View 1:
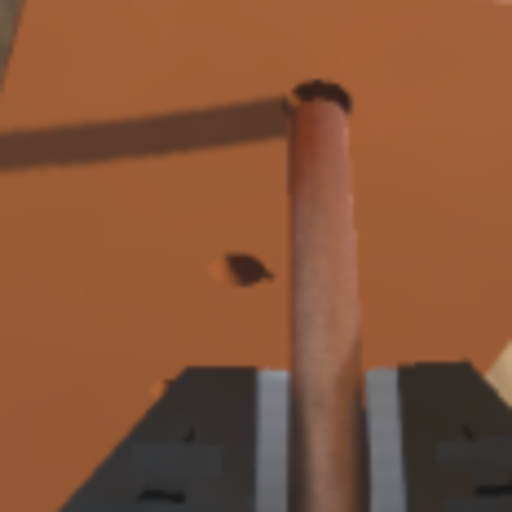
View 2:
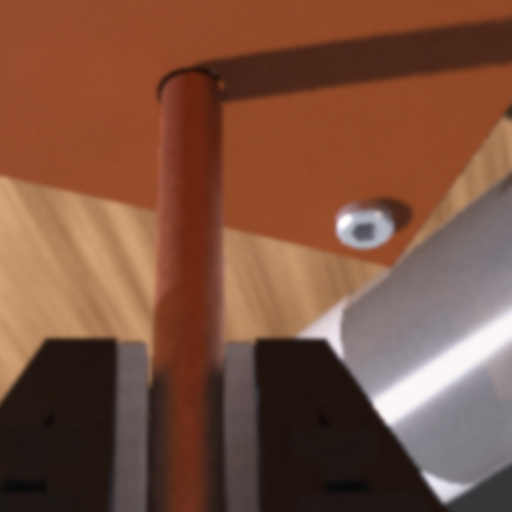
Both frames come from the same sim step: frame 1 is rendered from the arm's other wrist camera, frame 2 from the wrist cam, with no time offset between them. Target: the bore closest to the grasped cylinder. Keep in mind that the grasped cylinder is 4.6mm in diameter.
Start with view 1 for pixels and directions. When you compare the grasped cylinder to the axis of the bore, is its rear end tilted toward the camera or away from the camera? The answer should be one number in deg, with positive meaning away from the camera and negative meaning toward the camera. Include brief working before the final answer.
Tip at (317, 121)
30 mm back along its center line: (328, 441)
If it were straight, that would be at (320, 439)
The difference has a component of 1.9 px away from the camera
At about 8.11 px/mm, that's 1.9 / 8.11 = 0.2 mm
Its rear end leans asin(0.2 / 30) = 0° that way
Answer: 0
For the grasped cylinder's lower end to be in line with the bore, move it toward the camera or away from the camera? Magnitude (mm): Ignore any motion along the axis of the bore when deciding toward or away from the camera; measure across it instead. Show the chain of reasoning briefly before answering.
View 1: tip at (317, 121), bore at (317, 105)
View 2: tip at (192, 95), bore at (191, 93)
Let g be the gap along the axis, d the offset away from view 1's camera, and s the offset to the right in view 1
s ≈ 0.0 mm
In view 1 it looks 1.3 mm out along the axis: 0.67 g + 0.74 d = 1.3
In view 2 it looks 0.2 mm out along the axis: 0.67 g - 0.74 d - 0.01 s = 0.2
Solving: g = 1.1 mm, d = 0.7 mm
Answer: Toward, 0.7 mm
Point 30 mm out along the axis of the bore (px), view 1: (321, 419)
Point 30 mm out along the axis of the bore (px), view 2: (193, 421)
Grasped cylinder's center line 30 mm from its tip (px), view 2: (187, 427)
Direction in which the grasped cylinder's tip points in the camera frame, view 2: [0.01, -0.81, 0.58]
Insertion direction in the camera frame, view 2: [0.00, -0.82, 0.58]
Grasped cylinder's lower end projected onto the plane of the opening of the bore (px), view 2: (192, 85)
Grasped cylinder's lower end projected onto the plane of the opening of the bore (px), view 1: (317, 111)
